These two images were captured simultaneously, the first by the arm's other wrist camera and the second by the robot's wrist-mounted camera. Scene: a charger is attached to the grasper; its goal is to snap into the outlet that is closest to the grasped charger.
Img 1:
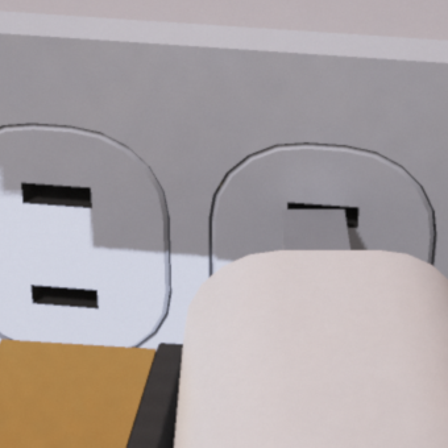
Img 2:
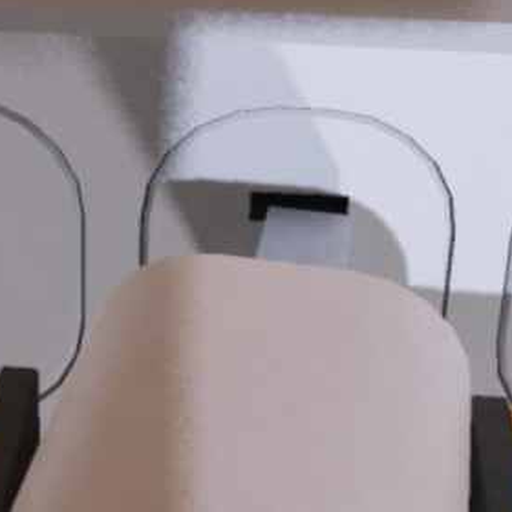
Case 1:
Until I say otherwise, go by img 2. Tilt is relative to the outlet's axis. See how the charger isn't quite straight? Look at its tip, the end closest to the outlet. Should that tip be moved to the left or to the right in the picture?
Left
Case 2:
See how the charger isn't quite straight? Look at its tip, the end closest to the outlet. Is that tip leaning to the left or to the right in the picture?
Right
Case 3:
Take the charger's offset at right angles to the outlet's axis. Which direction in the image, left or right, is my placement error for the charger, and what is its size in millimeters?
Right, 0.9 mm
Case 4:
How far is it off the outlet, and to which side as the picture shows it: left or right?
0.9 mm to the right
